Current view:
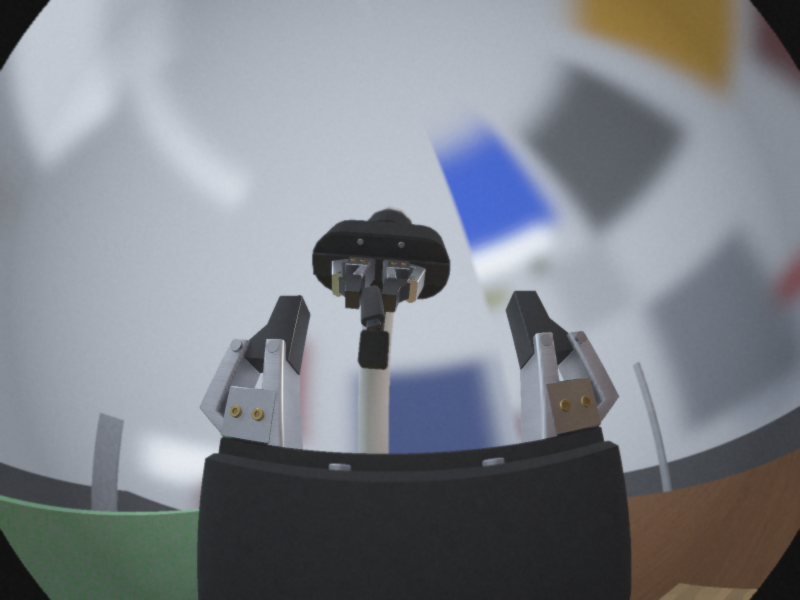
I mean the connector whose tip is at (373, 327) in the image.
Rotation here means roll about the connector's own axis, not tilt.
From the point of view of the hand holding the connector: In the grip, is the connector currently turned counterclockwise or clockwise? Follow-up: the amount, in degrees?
clockwise, 19°
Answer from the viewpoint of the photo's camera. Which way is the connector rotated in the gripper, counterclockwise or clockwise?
counterclockwise
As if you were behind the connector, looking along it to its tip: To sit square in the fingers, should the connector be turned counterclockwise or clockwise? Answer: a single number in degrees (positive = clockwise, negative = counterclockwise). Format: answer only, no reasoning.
-19
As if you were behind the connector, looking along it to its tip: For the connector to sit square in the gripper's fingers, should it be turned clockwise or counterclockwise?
counterclockwise
